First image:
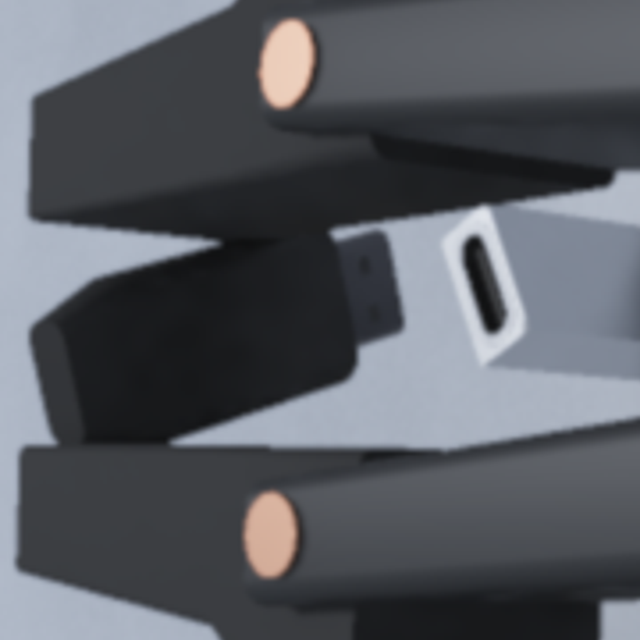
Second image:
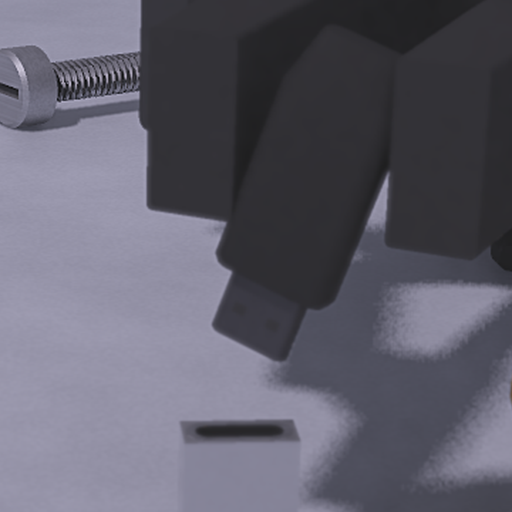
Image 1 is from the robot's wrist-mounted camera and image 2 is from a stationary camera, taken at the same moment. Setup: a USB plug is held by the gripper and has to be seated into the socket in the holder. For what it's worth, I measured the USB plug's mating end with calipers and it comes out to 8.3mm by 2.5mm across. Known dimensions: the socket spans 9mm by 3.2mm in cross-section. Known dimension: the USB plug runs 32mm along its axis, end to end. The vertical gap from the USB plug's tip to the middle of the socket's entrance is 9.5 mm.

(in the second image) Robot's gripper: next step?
Swing the USB plug's tail end 18° to the left and 2° away from the viewer, pivoting on its leading end. Turn it 28° anticlockwise, as seen from its tail end. Shift the USB plug 0.5 mm to the left. Then slide it straight in.
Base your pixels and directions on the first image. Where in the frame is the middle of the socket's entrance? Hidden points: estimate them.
[483, 284]
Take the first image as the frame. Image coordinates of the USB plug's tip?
[388, 281]
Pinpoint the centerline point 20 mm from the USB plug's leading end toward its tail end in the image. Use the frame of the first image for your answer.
[191, 342]
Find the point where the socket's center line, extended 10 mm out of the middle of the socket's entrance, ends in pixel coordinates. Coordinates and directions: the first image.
[385, 272]
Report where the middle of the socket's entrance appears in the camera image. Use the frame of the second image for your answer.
[239, 431]
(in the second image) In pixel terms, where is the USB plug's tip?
[248, 343]
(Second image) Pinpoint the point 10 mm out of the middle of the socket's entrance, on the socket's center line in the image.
[242, 337]
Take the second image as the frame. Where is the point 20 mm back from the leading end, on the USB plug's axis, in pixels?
[321, 161]
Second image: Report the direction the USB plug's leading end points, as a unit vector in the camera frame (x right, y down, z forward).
[-0.36, 0.87, 0.33]
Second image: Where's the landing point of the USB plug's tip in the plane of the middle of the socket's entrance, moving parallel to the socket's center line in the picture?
[245, 432]
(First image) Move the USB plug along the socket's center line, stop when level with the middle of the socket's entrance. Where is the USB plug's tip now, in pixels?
[482, 292]
